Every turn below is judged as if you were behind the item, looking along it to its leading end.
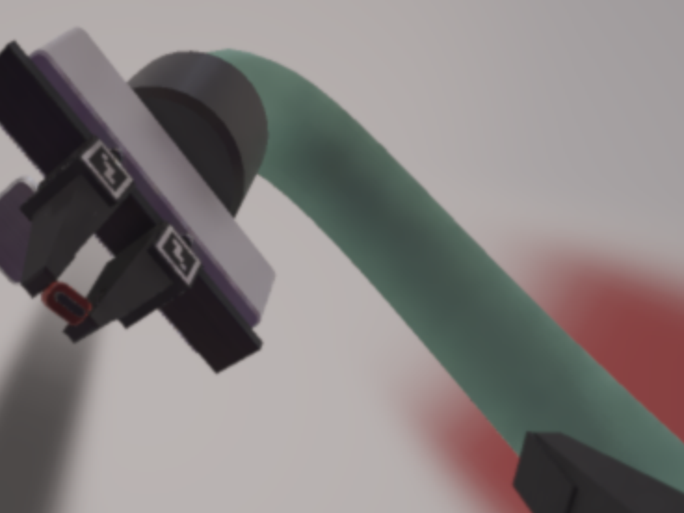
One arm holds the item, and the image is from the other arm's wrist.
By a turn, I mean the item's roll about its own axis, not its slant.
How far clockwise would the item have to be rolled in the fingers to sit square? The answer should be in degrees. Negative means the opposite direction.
-10
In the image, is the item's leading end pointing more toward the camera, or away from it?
toward
